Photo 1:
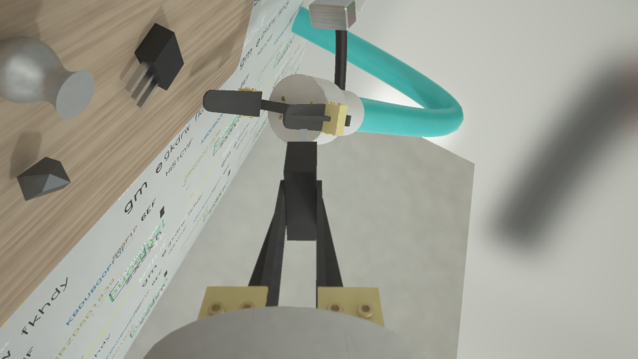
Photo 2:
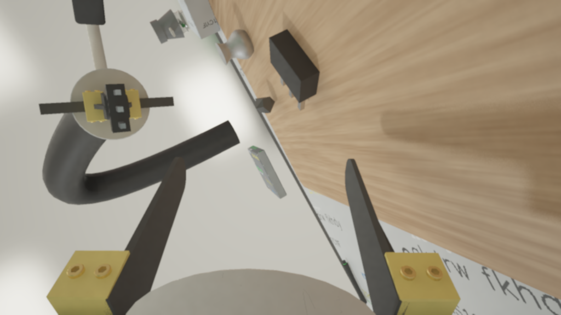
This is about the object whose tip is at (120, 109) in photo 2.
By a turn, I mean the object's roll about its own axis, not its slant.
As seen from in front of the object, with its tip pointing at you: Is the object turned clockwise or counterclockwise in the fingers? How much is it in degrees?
0 degrees

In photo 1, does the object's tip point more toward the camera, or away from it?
away

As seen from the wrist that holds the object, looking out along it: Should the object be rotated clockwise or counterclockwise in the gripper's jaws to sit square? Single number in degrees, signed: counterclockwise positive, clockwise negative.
0
